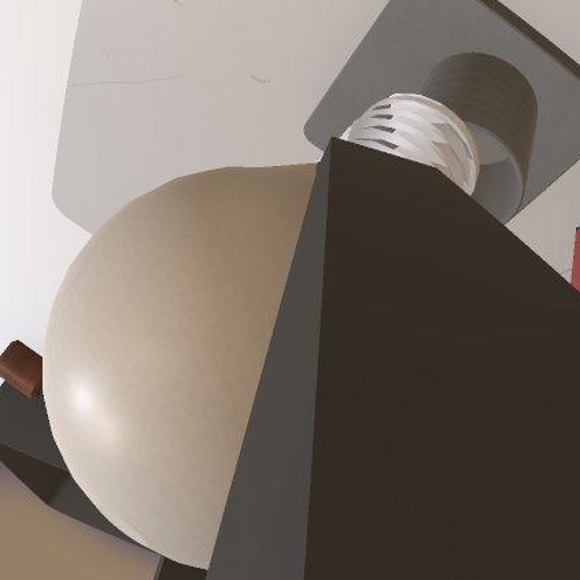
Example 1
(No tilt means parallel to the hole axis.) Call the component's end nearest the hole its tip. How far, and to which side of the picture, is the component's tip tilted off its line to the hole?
8.9° to the right
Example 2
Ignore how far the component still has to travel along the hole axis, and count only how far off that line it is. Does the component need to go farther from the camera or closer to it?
Farther from the camera, by 7 mm.
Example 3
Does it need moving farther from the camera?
Yes.
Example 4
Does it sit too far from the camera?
No.
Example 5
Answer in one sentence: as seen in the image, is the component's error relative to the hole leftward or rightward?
Its error is leftward.
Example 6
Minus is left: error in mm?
-8 mm
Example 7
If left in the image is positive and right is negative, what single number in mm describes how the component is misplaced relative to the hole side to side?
+8 mm
